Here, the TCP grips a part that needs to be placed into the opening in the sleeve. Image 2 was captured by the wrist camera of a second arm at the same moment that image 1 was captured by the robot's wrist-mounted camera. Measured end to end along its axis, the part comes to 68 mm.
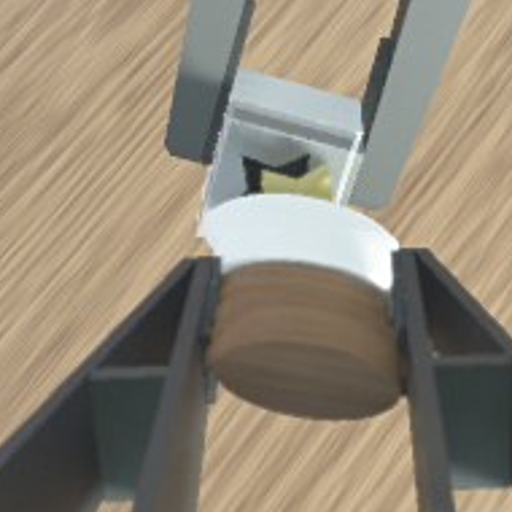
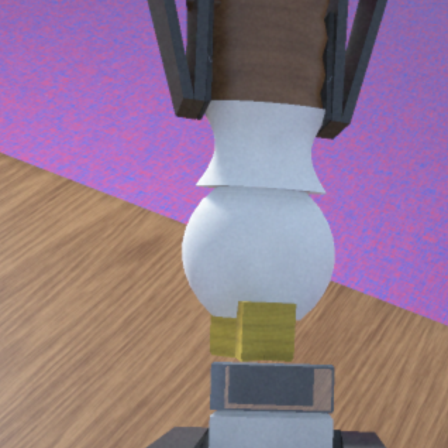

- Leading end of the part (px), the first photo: (301, 208)
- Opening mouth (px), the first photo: (277, 196)
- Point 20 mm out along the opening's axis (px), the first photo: (272, 258)
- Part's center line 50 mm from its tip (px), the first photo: (305, 321)
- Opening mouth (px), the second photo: (276, 365)
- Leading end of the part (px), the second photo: (255, 356)
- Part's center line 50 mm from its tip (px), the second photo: (267, 54)
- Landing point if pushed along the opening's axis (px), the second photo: (255, 365)
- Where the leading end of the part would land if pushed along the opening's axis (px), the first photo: (302, 204)
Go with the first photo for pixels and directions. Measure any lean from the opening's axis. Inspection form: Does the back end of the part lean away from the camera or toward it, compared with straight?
The back end leans 10.4° toward the camera.
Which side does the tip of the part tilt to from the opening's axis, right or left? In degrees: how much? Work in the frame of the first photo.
Left, 0.7°
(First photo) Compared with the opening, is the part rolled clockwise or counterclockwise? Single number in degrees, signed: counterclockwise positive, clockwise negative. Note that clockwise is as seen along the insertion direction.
+5.9
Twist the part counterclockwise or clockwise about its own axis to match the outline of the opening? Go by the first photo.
Clockwise
